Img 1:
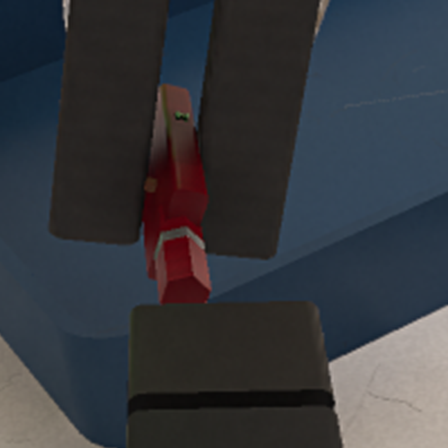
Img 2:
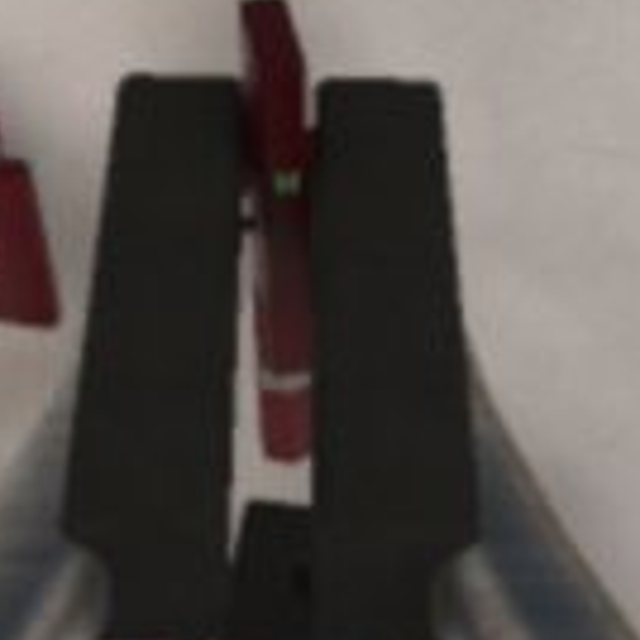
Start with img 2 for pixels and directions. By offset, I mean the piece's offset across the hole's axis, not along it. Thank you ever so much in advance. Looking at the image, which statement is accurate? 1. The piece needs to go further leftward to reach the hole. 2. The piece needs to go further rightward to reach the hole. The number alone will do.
2
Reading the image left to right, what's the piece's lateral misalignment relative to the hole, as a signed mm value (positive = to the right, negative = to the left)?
-2.6 mm
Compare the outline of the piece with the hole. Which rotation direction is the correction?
Clockwise
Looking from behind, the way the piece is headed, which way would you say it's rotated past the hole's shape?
Counterclockwise.
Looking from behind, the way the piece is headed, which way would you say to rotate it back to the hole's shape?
Clockwise.
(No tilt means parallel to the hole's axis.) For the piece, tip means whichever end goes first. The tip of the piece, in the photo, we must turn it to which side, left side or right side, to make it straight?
left
